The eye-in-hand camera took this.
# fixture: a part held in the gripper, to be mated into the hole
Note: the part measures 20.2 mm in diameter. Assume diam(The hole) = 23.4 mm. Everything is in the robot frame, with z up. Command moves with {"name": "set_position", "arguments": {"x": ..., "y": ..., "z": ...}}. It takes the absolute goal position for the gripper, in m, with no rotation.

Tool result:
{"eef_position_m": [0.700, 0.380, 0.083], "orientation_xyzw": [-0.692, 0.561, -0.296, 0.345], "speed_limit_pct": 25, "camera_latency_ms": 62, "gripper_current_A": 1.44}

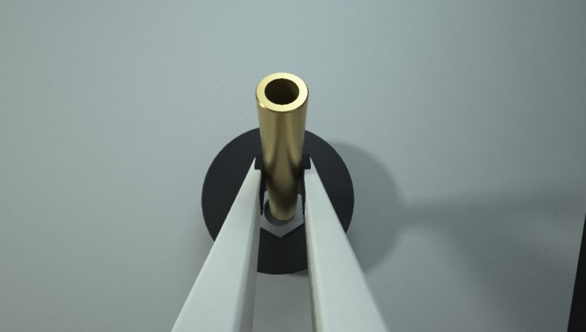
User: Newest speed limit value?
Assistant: 25%
